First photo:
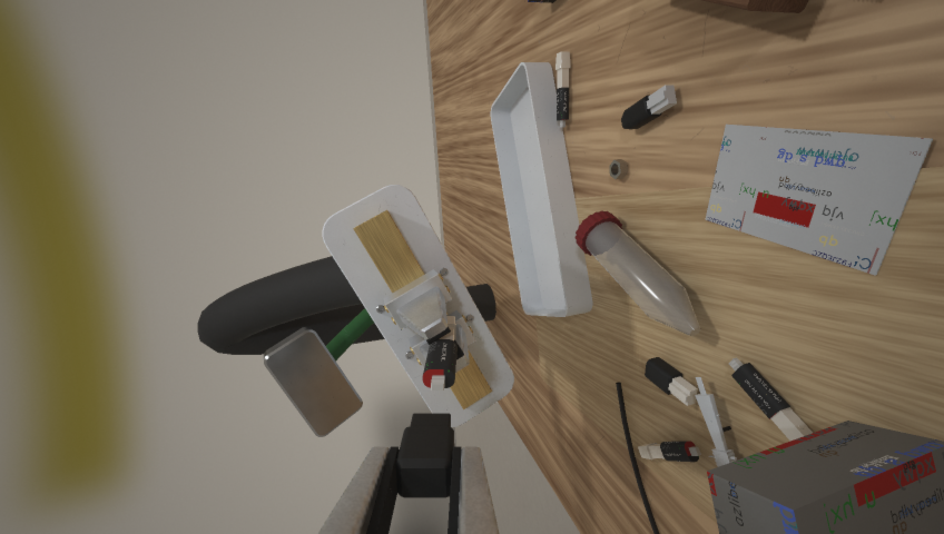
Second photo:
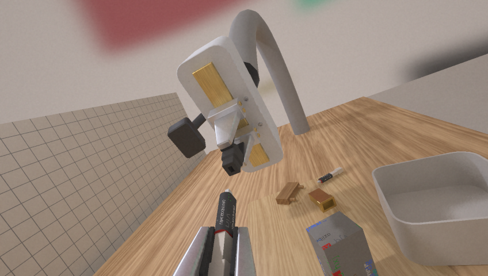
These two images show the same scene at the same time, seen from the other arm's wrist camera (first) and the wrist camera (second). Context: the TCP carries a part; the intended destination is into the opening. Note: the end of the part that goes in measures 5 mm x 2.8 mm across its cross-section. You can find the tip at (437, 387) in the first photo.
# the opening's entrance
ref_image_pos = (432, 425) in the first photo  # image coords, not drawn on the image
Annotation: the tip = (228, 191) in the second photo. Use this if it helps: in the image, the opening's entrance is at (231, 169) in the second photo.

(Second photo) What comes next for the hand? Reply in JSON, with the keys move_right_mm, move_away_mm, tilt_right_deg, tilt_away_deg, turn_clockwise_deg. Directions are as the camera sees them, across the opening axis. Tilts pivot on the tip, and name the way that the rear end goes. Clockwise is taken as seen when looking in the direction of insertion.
{"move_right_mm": 0.1, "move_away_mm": 0.1, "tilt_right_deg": 0, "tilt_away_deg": 0, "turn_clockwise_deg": 0}

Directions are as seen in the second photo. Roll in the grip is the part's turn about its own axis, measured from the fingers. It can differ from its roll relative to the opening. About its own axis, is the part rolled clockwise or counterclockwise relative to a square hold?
counterclockwise
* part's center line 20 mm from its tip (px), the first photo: (441, 361)
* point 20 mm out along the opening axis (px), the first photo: (437, 391)
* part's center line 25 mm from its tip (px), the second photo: (225, 223)
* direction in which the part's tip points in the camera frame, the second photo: [0.02, -0.54, 0.84]
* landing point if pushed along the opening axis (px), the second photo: (231, 169)
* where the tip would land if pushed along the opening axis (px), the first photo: (431, 425)

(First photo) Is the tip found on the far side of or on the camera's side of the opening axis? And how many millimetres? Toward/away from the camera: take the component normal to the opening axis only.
0 mm
